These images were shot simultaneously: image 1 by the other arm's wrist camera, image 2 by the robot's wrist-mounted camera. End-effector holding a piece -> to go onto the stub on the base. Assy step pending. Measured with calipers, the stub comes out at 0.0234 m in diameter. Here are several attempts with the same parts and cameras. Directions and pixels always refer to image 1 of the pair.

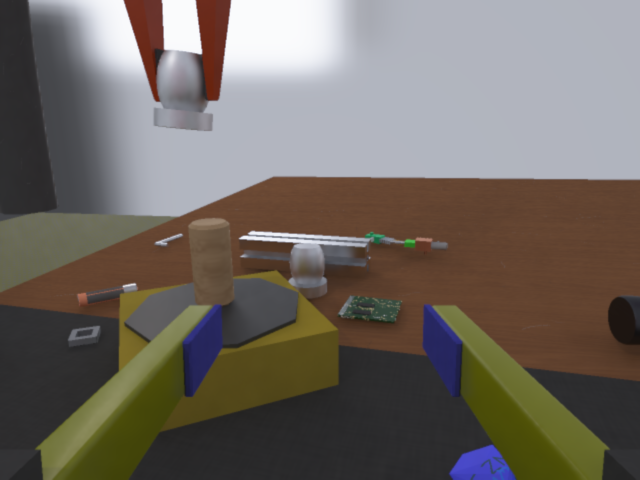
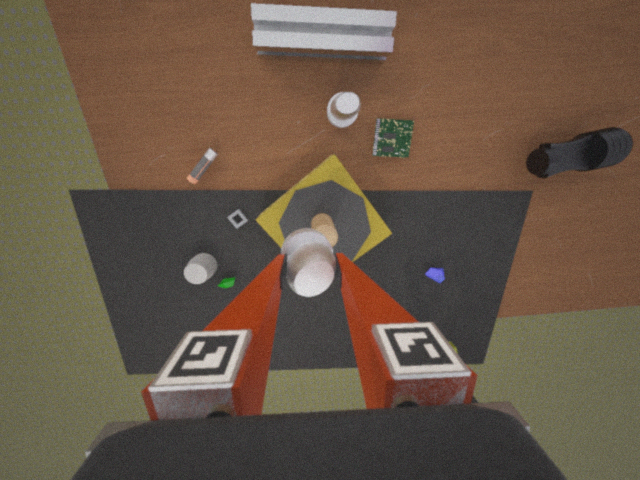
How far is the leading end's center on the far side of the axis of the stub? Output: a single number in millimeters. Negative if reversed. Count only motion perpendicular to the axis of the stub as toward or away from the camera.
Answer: 15.9
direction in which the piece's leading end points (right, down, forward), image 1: [-0.10, 0.97, 0.24]

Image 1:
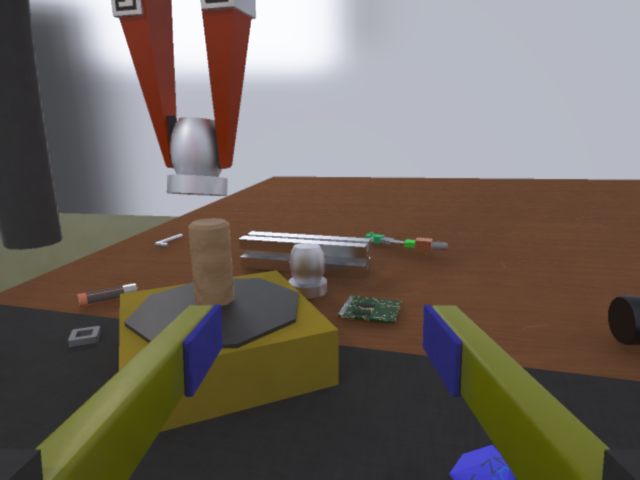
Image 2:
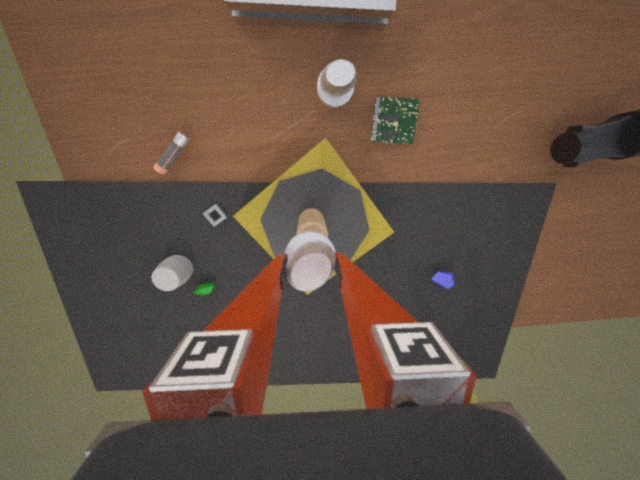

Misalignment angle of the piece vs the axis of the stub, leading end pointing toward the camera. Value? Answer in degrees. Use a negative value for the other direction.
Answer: 10

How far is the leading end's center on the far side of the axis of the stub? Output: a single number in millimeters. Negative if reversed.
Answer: -4.8
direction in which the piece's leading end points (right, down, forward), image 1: [-0.04, 1.00, 0.06]
